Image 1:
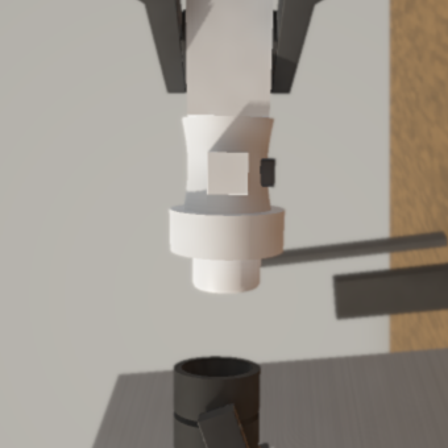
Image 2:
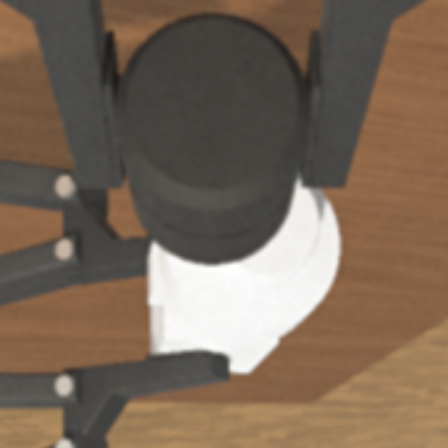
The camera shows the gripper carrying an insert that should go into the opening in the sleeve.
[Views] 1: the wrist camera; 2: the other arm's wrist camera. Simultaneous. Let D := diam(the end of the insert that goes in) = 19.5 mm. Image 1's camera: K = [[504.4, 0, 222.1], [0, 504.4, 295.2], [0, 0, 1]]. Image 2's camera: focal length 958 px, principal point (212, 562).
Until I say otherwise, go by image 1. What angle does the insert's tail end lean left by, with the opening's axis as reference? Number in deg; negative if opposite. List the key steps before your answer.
Leading end at (226, 284)
50 mm back along its center line: (228, 100)
If it were straight, that would be at (228, 105)
The difference has a component of 0.1 px left
At about 3.7 px/mm, that's 0.1 / 3.7 = 0.0 mm
Its tail end leans asin(0.0 / 50) = 0° that way
So: 0

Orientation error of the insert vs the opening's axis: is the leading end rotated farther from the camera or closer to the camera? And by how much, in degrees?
farther, 9 degrees

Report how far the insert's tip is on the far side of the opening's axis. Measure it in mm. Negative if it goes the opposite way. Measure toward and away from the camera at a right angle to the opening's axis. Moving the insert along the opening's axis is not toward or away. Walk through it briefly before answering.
Image 1: leading end at (226, 284), opening at (216, 366)
Image 2: leading end at (265, 220), opening at (212, 183)
Let g be the gap along the axis, d the offset away from image 1's camera, and s the offset to the right in image 1
s ≈ 2.5 mm
In image 1 it looks 23.7 mm out along the axis: 0.96 g + 0.26 d = 23.7
In image 2 it looks 9.1 mm across the axis (right is positive): 1.0 d + 0.01 s = 9.1
Solving: g = 22.2 mm, d = 9.1 mm
So: 9.1

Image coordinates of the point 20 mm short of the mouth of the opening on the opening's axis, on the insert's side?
(217, 295)

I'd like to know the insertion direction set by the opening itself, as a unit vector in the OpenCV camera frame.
[-0.01, 0.99, 0.13]

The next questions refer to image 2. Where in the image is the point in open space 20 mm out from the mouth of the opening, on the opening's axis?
(212, 230)

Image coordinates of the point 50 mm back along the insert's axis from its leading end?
(218, 300)

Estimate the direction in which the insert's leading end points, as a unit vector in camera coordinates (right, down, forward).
[0.16, 0.00, -0.99]

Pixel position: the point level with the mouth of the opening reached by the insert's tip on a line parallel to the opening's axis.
(274, 167)

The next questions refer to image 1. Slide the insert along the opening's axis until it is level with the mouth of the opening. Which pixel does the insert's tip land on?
(225, 358)

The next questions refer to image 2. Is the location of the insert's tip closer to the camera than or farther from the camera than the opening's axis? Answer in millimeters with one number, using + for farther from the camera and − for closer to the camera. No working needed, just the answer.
3.1

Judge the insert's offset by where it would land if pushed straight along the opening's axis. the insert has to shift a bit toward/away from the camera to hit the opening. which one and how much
toward, 3.1 mm
